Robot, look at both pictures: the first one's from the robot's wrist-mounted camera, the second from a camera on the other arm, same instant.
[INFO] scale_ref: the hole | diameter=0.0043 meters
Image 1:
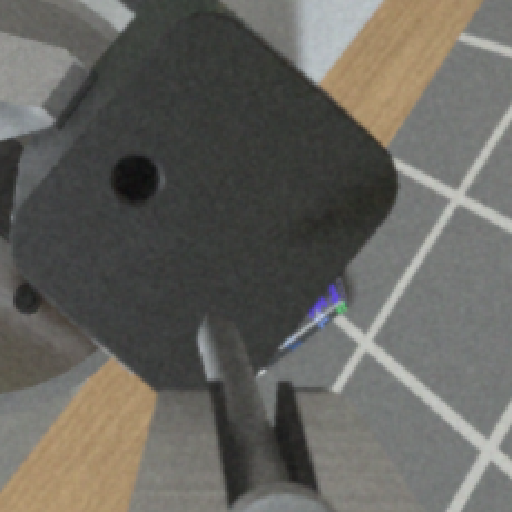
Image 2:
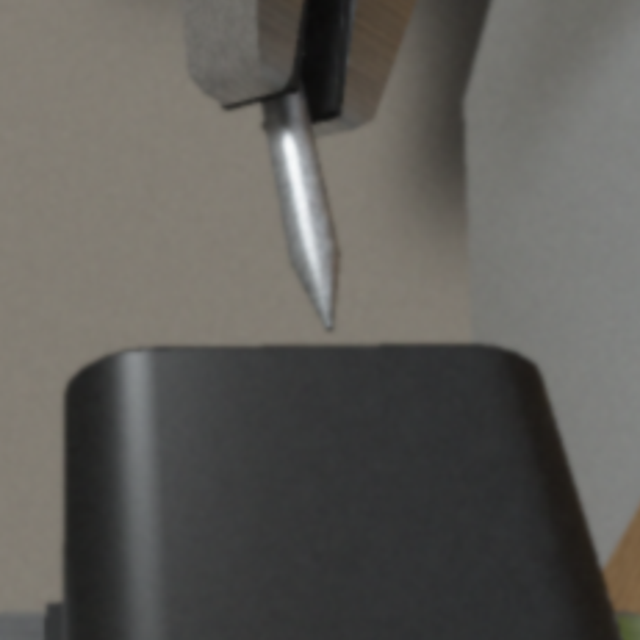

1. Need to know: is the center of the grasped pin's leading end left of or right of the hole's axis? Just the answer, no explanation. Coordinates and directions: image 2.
Right

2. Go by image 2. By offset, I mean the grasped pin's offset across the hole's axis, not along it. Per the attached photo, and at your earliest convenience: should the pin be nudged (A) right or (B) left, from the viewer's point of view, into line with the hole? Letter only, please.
B

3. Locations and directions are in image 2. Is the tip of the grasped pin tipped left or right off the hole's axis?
Right

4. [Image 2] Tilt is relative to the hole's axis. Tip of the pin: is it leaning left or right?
Right.

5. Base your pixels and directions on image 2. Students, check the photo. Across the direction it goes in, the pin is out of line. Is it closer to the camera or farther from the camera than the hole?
Closer
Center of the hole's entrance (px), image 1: [137, 180]
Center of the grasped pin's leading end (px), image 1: [210, 310]
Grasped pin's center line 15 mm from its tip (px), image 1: [239, 408]
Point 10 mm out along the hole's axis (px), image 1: [146, 222]
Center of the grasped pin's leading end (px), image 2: [329, 329]
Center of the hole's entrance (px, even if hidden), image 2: [175, 454]
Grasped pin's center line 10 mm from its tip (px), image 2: [302, 195]
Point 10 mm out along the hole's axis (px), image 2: [165, 302]
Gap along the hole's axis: 6.4 mm
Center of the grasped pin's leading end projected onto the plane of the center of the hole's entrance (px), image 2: [347, 430]
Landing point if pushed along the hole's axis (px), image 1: [200, 276]
